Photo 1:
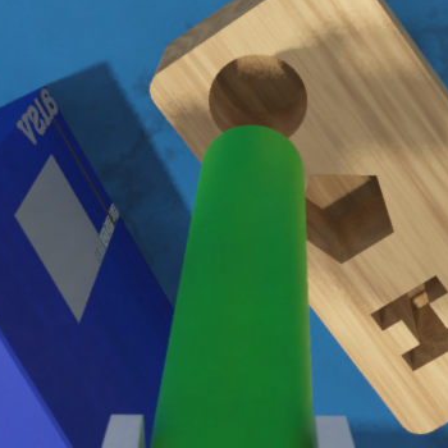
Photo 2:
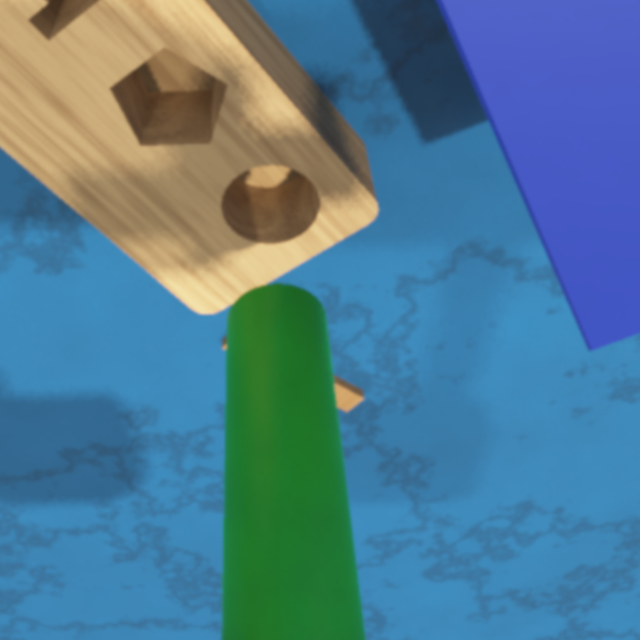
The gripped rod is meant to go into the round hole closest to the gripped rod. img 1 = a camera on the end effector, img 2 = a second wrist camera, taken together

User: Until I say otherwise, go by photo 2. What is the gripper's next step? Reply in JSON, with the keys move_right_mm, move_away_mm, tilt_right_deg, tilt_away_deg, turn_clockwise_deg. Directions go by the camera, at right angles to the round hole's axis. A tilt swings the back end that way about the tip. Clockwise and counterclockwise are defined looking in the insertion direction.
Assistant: {"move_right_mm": 0.0, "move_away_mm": 0.3, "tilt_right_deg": 0, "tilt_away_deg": 3, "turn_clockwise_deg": 0}
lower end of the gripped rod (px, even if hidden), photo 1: [252, 168]
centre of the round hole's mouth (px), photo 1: [257, 101]
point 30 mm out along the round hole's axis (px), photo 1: [252, 161]
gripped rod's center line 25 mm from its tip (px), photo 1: [246, 248]
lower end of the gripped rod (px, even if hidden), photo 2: [276, 316]
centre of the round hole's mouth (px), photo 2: [270, 206]
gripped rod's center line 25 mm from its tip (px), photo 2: [282, 424]
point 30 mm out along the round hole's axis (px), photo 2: [276, 308]
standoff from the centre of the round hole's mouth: 32.4 mm
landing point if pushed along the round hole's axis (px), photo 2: [270, 205]
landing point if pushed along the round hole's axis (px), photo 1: [258, 102]
